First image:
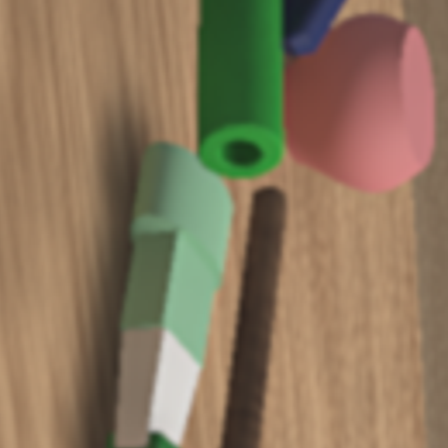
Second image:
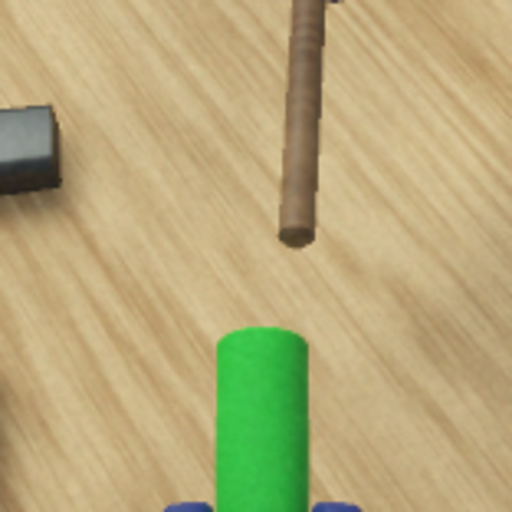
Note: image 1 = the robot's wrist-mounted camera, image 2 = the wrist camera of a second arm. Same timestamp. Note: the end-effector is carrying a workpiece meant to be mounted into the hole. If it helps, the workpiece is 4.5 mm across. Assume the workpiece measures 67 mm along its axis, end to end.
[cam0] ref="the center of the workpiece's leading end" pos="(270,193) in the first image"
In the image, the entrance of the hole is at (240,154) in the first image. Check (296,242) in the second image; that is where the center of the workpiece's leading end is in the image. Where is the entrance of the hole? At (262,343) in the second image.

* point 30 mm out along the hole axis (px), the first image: (241,363)
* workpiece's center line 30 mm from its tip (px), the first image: (243,417)
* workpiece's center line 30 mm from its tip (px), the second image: (306,41)
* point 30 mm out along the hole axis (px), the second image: (261,125)
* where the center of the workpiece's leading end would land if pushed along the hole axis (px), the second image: (297,323)
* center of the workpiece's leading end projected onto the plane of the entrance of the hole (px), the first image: (269,121)
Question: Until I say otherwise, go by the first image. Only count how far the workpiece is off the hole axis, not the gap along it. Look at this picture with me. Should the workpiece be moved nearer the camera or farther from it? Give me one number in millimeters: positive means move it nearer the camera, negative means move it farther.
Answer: -6.3 mm
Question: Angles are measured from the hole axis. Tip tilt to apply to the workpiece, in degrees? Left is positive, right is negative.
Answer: +7°
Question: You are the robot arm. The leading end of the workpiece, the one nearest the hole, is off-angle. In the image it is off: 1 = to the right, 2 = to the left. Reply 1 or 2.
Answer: 1
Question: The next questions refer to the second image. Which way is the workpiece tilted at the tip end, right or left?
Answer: Left
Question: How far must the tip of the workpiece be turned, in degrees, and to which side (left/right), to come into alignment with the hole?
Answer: 3 degrees, right
